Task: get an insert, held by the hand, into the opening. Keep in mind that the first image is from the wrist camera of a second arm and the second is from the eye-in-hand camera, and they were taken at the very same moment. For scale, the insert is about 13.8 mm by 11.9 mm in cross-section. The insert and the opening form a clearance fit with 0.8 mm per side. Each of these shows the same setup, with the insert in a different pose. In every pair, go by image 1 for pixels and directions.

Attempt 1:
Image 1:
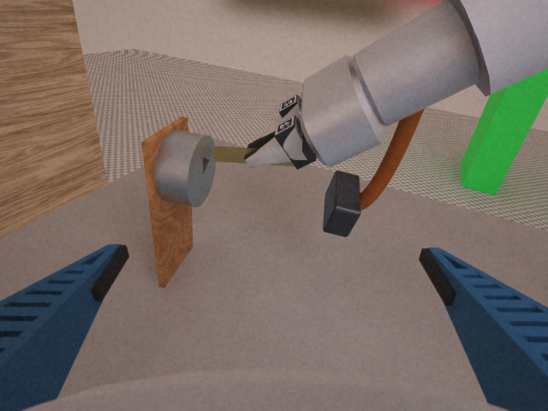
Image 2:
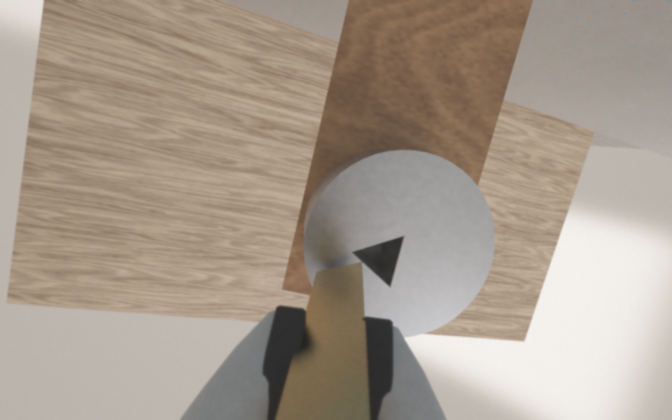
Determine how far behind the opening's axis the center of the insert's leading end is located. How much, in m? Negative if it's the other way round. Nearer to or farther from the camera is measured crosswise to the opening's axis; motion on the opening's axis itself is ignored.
0.007
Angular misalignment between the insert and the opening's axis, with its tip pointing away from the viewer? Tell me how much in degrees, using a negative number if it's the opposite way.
-5
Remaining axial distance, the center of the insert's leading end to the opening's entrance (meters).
0.004 m

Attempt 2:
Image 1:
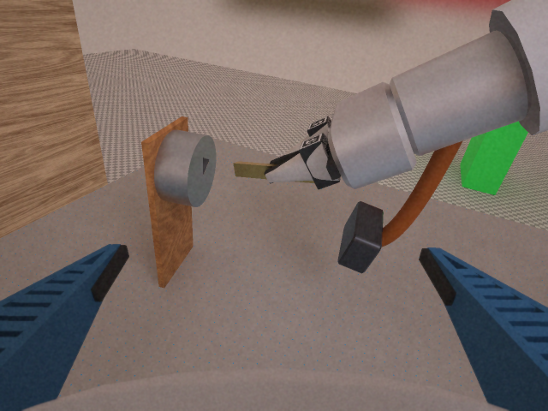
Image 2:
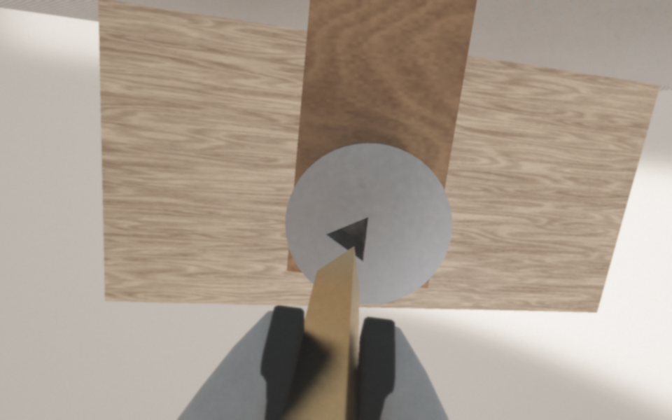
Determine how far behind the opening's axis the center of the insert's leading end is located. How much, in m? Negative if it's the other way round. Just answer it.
0.001
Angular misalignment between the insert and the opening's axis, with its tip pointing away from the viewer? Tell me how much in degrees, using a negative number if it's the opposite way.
3
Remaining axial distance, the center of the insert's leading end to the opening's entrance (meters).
0.025 m

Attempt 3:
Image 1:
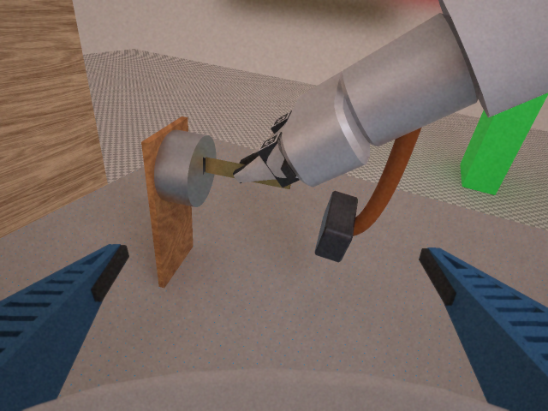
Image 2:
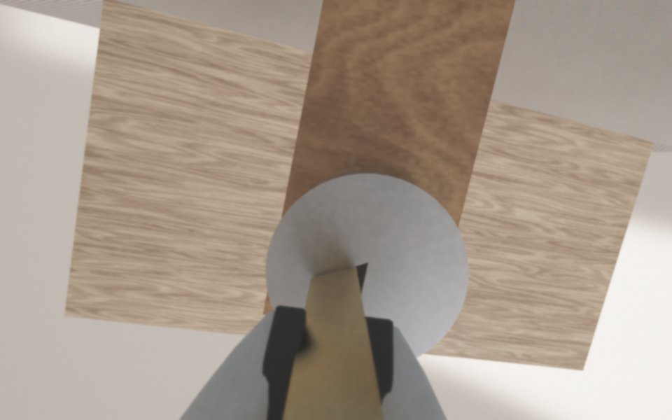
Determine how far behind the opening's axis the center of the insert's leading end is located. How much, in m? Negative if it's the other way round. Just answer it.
0.003
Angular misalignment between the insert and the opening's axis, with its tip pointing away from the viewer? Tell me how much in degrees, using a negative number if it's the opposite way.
3
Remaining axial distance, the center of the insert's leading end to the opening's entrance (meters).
0.000 m

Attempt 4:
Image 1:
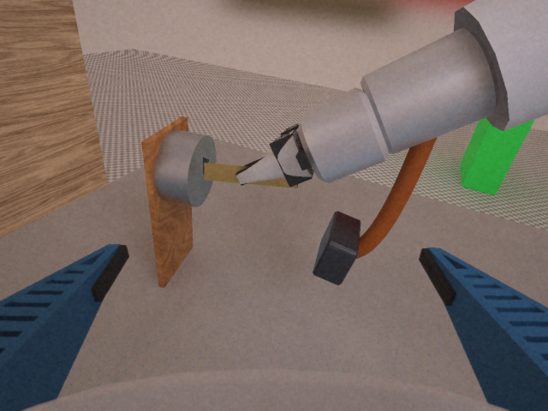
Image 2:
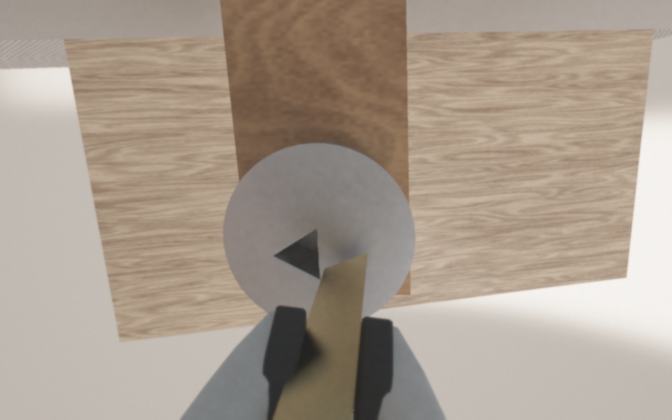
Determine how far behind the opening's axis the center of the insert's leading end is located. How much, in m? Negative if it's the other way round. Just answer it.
-0.015
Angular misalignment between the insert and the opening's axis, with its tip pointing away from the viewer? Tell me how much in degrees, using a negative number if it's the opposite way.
-2
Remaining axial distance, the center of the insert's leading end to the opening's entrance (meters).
0.007 m

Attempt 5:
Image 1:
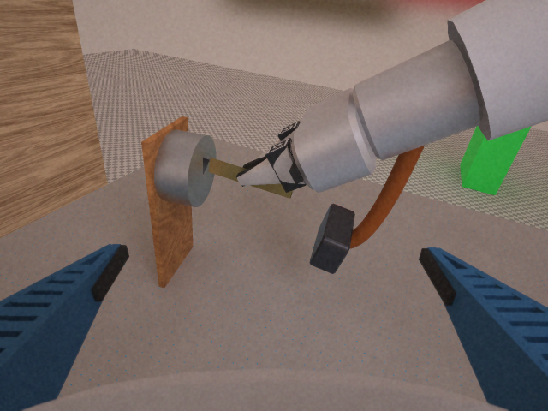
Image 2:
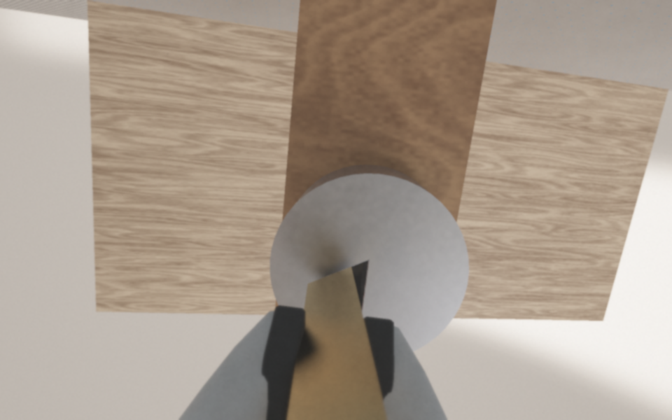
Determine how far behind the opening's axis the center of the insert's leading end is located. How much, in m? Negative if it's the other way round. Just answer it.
0.004
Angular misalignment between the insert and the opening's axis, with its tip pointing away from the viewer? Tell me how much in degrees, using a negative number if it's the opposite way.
1
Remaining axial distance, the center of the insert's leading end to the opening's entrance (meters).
0.003 m
